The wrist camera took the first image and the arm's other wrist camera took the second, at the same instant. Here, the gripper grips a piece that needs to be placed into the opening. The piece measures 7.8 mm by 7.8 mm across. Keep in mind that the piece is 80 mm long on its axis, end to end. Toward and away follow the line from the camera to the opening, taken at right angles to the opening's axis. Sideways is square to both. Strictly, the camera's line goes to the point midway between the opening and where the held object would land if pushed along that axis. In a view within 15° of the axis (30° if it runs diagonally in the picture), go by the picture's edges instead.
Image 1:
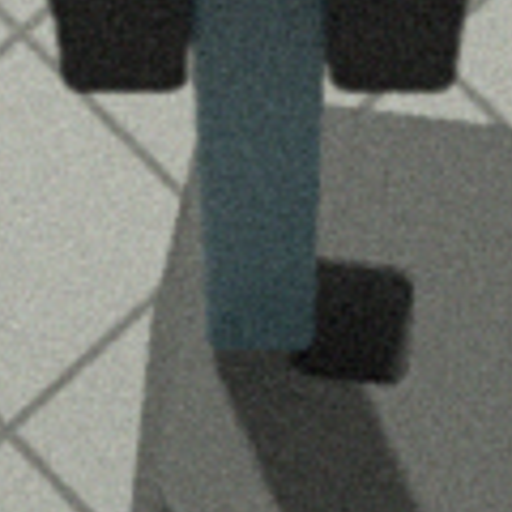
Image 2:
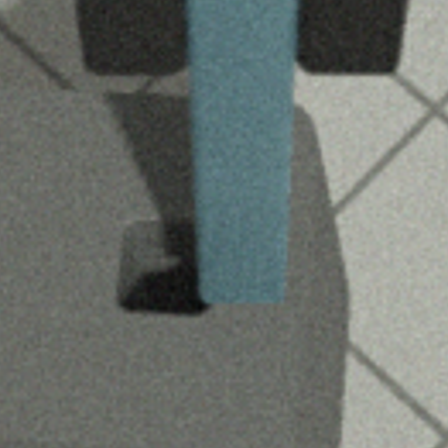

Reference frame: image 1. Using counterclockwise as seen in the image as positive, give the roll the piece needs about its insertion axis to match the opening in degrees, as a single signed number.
-5
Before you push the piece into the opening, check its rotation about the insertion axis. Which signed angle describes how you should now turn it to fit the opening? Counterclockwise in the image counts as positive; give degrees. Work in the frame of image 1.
-5°
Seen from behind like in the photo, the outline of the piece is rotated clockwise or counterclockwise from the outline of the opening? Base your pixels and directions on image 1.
counterclockwise
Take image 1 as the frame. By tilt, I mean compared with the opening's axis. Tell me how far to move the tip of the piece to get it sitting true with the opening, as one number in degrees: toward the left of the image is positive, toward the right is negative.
6°
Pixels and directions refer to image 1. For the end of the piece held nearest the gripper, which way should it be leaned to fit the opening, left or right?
right
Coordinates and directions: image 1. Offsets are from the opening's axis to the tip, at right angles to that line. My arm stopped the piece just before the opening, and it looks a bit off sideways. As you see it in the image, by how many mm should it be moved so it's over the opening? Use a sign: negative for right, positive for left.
-7.1 mm
